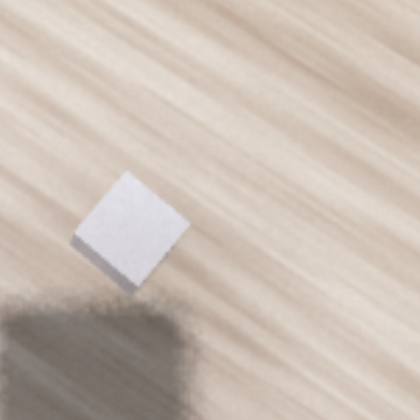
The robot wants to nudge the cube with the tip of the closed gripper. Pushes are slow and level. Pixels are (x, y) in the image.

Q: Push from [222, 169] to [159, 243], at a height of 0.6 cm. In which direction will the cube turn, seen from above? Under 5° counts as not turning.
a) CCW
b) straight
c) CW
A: c
